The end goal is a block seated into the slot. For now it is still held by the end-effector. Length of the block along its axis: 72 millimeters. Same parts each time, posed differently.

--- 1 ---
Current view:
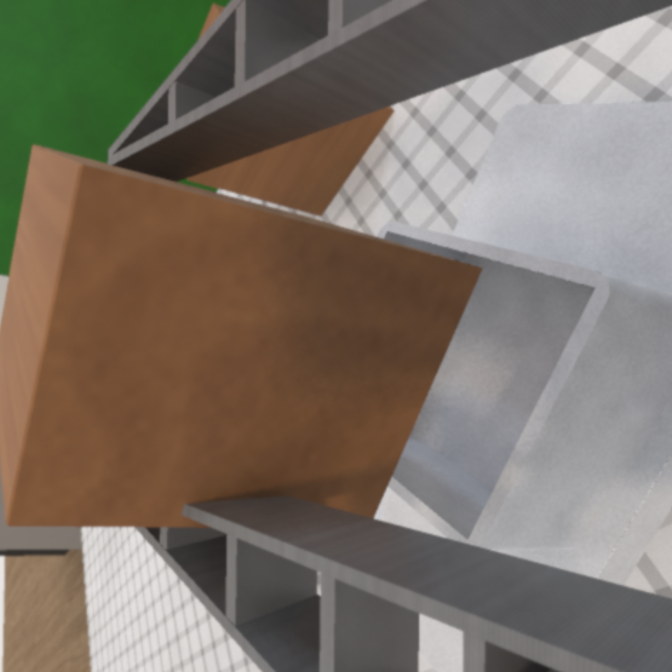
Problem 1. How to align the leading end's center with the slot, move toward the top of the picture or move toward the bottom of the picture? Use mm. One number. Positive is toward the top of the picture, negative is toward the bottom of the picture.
0.1
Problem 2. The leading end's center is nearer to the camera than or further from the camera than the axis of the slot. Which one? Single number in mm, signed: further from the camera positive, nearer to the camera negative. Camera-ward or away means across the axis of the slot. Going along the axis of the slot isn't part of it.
-1.9
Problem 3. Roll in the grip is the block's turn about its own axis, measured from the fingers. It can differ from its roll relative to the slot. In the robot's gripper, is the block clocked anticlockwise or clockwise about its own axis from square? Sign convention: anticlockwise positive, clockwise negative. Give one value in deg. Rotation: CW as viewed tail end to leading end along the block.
-22
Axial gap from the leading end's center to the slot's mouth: 28.9 mm

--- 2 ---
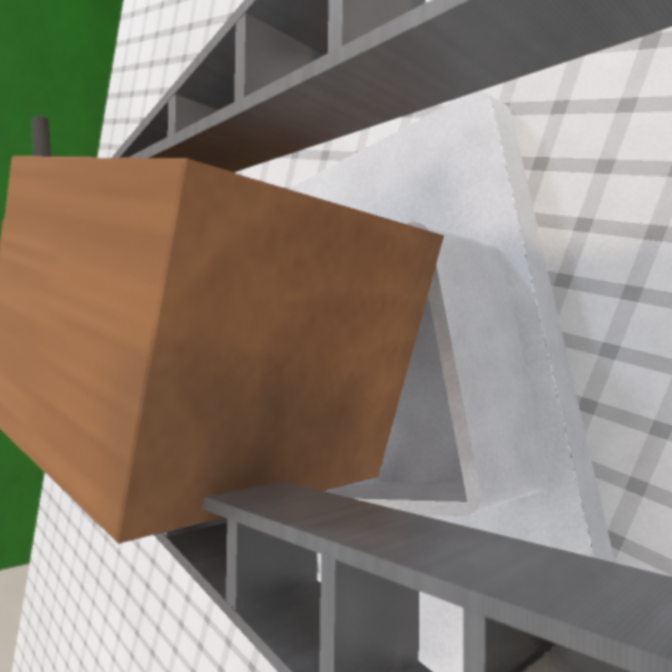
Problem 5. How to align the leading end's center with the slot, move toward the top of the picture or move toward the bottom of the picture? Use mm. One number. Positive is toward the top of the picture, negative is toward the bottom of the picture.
-12.7
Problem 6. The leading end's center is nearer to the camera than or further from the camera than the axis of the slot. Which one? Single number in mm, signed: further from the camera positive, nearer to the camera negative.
1.4
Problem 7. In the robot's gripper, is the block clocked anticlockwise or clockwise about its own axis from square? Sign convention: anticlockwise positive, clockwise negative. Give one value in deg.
-15
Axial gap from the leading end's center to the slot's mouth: 5.9 mm

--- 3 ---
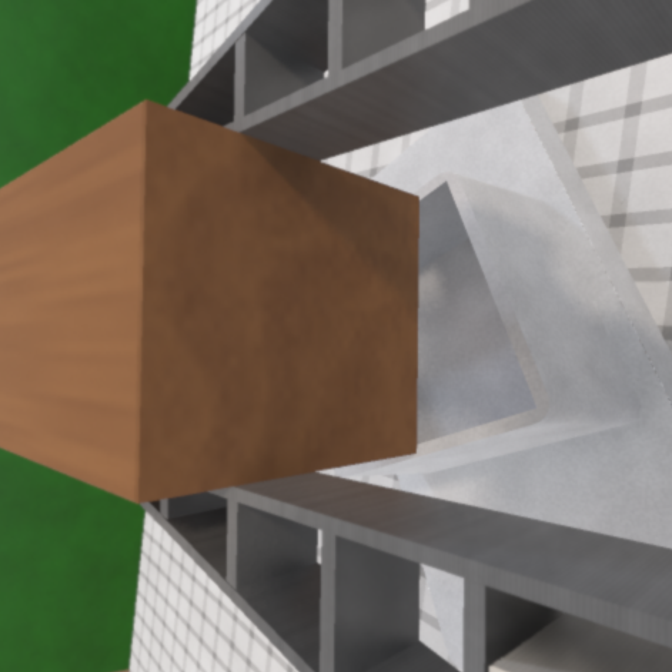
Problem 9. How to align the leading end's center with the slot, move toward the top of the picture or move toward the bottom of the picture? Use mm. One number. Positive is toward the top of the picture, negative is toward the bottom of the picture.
-0.2
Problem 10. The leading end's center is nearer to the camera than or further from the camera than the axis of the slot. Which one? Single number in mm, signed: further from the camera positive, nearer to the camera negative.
0.2
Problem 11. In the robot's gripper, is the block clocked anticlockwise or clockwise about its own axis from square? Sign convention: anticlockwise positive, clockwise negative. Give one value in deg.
0
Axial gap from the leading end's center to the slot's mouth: 26.4 mm

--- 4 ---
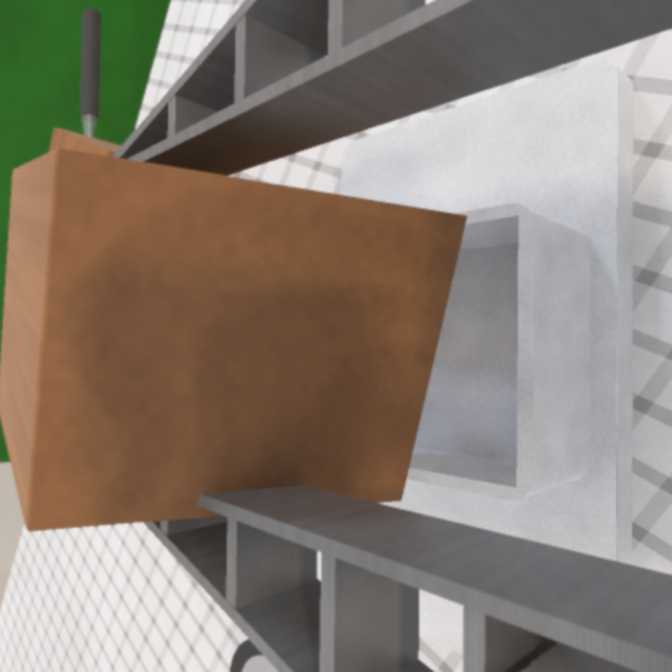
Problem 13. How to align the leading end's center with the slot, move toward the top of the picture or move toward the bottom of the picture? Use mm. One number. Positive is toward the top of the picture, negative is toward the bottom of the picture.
-3.4
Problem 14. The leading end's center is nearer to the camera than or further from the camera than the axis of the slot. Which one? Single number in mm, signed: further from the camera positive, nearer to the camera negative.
-2.1
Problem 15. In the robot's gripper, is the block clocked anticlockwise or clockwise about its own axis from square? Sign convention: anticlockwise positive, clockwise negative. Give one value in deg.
-14
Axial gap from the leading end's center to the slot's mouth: 25.0 mm

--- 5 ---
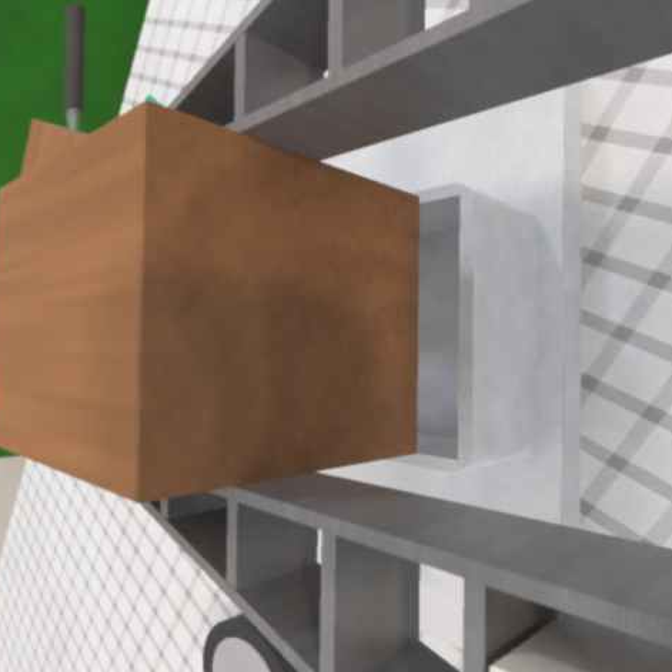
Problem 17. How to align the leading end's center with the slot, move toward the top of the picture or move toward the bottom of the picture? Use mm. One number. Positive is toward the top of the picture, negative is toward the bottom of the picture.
0.0
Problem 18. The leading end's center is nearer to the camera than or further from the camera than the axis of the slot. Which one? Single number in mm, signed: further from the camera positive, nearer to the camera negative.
0.0
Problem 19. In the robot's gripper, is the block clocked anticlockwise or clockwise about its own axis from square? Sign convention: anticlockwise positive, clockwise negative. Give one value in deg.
0
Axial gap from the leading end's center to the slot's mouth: 12.7 mm

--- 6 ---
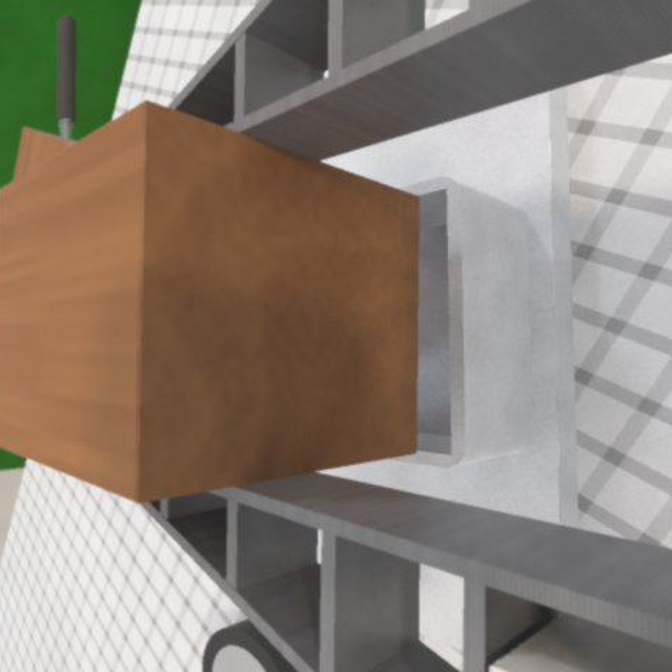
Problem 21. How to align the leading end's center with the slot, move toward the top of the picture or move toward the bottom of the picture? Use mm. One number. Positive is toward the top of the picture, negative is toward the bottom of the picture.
0.5
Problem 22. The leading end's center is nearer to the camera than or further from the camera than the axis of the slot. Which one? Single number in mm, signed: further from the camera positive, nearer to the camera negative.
-0.8
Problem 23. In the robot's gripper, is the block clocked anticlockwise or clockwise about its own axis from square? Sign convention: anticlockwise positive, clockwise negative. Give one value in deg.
0
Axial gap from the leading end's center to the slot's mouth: 9.9 mm

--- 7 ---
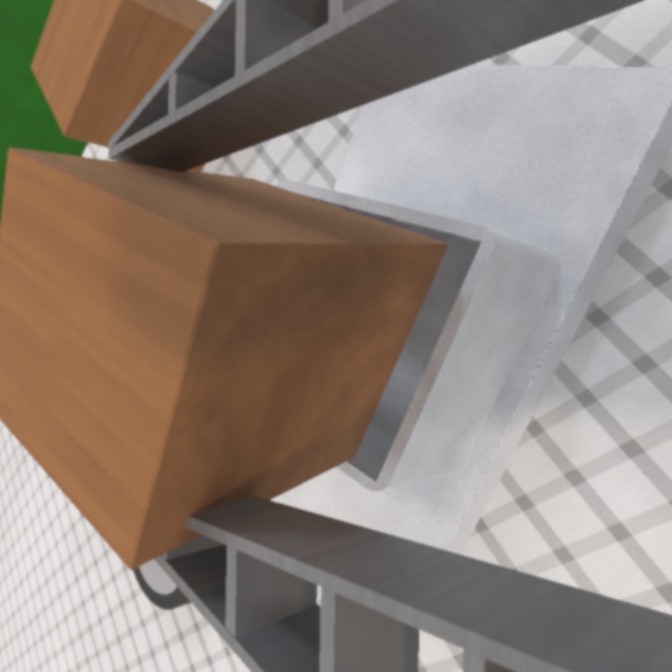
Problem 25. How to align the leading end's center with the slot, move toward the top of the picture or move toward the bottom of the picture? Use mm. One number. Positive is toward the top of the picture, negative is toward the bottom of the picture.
-2.3
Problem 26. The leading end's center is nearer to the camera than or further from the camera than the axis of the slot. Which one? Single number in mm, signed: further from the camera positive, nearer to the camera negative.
2.0
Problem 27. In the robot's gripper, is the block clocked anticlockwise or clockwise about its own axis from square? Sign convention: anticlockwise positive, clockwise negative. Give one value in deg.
-26
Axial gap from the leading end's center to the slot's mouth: 6.8 mm

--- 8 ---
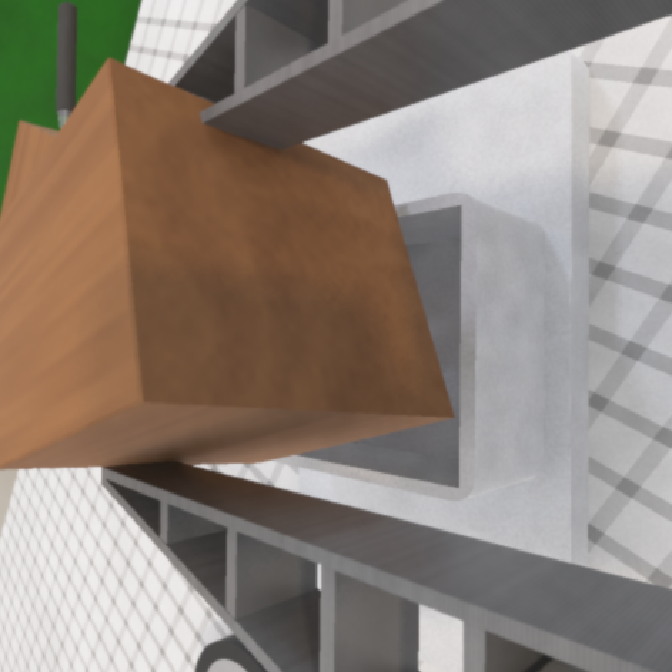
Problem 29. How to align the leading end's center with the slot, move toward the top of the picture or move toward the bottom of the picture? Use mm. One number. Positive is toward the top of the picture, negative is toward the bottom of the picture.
-2.6
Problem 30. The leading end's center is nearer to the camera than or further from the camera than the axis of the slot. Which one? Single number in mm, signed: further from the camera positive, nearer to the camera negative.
1.8
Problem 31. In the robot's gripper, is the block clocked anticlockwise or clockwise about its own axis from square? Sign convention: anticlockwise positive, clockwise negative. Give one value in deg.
19
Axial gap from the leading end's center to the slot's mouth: 5.8 mm
